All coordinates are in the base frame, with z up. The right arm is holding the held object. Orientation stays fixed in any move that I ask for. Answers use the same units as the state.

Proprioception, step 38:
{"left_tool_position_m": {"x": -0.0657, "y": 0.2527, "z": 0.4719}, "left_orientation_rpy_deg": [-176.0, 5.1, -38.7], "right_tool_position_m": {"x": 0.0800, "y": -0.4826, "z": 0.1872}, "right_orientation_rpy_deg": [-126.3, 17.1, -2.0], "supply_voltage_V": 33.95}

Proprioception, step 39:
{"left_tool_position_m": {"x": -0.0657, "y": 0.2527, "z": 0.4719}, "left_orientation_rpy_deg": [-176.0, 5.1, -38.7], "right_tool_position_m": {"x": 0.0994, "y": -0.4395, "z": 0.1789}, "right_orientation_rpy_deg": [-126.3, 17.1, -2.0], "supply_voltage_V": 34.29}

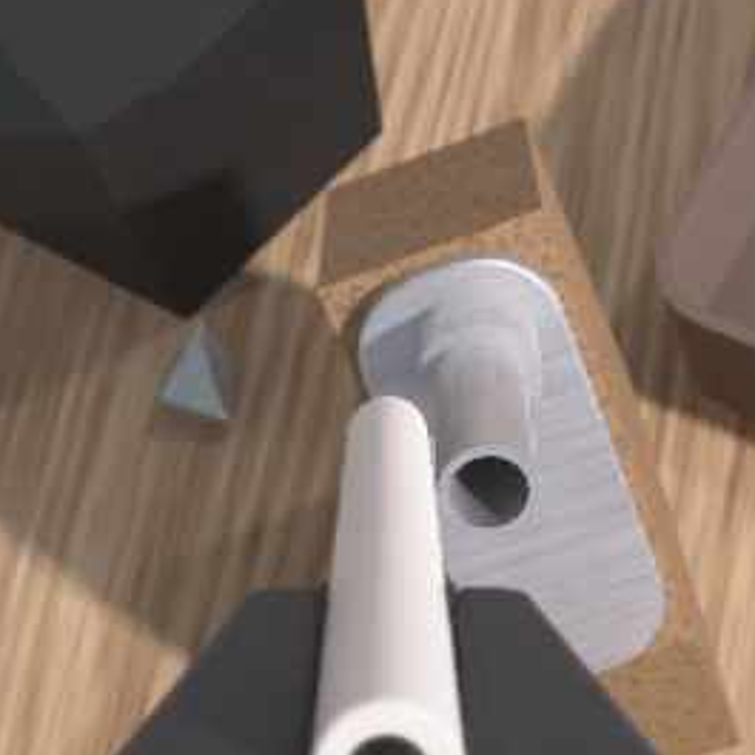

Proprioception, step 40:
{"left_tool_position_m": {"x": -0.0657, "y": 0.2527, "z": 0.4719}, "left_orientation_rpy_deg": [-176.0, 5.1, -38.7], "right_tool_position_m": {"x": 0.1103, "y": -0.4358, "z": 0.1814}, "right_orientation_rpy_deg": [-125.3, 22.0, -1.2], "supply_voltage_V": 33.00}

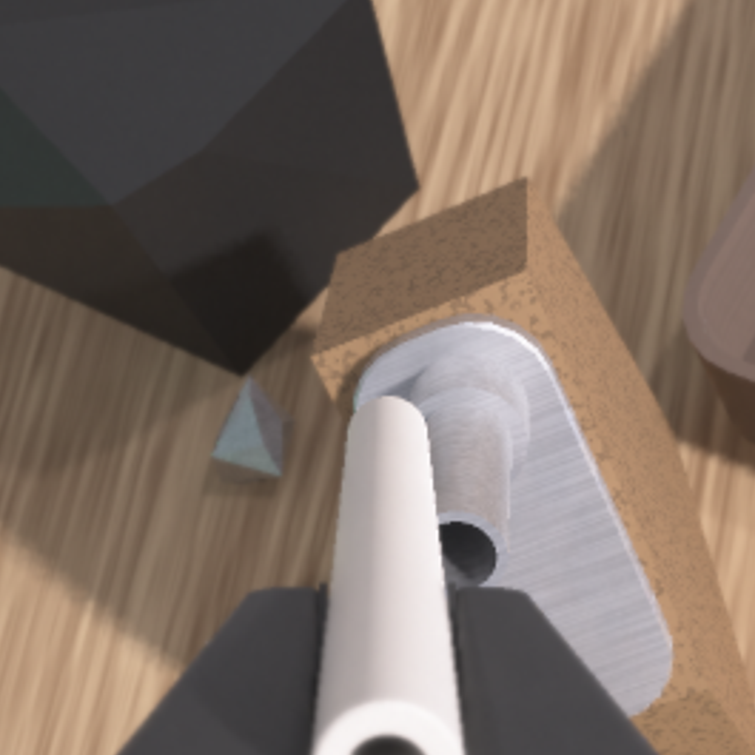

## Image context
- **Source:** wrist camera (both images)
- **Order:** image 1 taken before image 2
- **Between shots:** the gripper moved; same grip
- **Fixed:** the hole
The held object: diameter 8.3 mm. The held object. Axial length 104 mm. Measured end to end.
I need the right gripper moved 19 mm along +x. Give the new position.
{"x": 0.1293, "y": -0.4358, "z": 0.1814}
